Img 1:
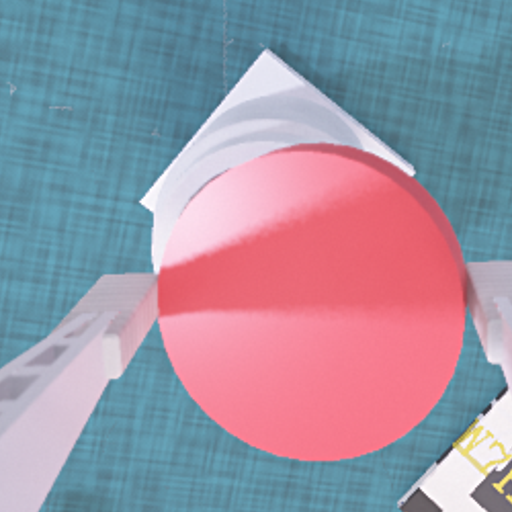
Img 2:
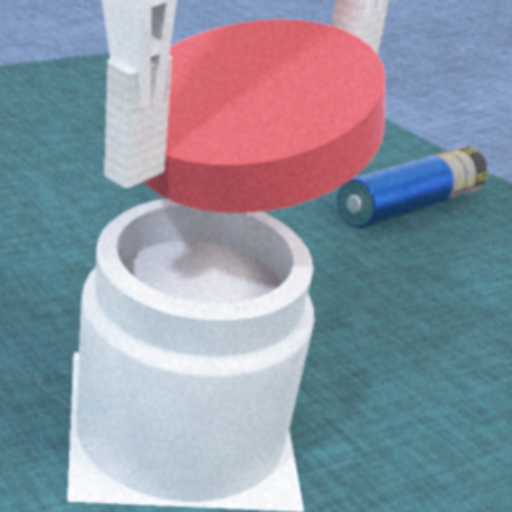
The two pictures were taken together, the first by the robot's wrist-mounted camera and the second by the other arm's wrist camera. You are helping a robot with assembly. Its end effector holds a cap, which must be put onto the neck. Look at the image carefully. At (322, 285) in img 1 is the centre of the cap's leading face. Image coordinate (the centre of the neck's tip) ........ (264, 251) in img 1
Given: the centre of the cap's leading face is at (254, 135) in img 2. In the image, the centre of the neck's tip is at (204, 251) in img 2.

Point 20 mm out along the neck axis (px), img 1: (256, 286)
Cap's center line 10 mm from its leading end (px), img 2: (251, 96)
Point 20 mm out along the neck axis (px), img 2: (215, 173)
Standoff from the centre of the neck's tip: 24.5 mm
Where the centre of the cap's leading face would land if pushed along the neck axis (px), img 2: (239, 230)
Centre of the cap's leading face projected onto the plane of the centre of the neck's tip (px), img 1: (322, 242)
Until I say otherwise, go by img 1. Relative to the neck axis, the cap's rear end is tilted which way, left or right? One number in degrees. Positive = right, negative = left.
-14
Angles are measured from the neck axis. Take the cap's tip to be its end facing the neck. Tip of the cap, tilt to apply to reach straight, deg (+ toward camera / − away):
3°
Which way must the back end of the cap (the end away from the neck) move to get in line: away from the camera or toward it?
Away from the camera
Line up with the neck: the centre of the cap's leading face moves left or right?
Left
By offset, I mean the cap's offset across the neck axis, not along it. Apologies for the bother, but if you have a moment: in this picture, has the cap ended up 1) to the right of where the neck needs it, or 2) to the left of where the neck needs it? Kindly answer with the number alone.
1
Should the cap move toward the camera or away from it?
away
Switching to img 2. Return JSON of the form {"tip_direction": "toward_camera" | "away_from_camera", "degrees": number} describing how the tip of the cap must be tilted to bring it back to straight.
{"tip_direction": "toward_camera", "degrees": 8}
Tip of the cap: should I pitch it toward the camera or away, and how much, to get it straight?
Toward, 8°
